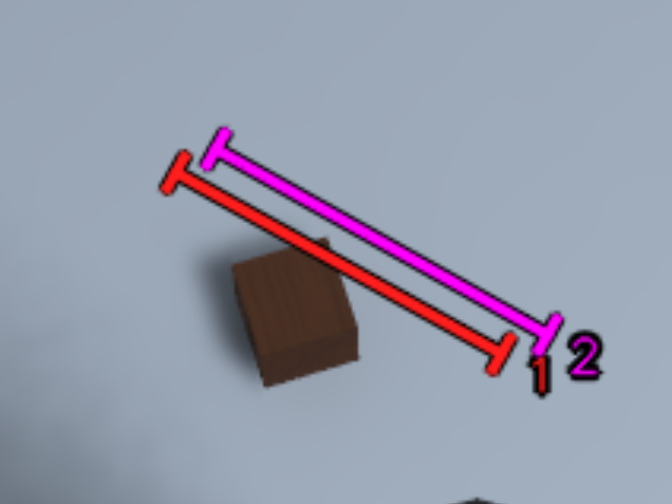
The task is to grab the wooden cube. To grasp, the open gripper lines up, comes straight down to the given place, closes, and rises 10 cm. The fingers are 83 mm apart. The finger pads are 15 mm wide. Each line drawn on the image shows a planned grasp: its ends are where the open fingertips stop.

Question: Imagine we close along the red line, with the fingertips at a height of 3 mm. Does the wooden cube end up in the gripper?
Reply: No.
